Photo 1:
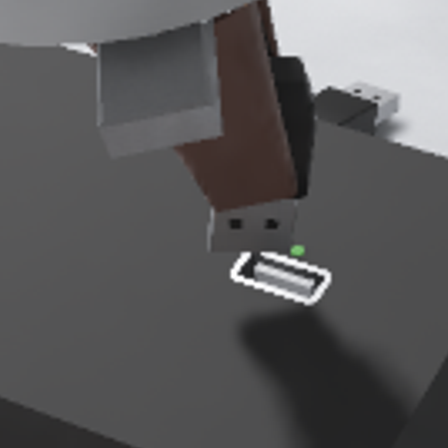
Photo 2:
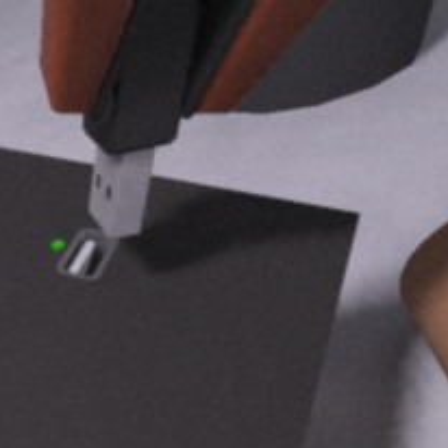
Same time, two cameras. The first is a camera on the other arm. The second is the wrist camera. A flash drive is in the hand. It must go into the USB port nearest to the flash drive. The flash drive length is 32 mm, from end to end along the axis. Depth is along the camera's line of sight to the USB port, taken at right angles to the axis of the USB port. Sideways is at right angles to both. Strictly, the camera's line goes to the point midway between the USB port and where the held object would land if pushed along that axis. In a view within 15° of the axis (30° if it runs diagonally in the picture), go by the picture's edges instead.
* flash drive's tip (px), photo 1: (249, 244)
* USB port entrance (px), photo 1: (281, 275)
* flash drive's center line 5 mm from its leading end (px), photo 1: (252, 218)
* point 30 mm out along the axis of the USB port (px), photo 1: (265, 129)
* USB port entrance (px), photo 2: (88, 253)
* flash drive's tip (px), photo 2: (113, 222)
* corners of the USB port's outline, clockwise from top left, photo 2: (85, 230), (115, 237), (92, 277), (61, 269)
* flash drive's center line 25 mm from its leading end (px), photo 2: (143, 22)
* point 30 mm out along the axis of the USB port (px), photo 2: (153, 43)
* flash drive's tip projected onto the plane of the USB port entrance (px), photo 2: (98, 267)
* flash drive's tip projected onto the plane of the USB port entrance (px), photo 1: (253, 281)
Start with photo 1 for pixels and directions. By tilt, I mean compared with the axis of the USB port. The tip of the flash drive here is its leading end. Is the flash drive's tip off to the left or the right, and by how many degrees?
The left, 10°
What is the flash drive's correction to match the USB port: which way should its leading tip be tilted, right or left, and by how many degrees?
Right, 10 degrees
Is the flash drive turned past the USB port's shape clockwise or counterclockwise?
counterclockwise
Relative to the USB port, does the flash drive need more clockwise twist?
Yes.
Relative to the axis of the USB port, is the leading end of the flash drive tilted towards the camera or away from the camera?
towards
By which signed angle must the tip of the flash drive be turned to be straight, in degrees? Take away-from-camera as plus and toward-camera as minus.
+6°
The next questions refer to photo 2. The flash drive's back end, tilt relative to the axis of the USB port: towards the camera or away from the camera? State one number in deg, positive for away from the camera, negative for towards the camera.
7
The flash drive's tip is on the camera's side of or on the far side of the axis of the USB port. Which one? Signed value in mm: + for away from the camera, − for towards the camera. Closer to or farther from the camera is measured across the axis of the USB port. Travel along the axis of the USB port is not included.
-4
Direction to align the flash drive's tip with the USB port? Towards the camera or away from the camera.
away
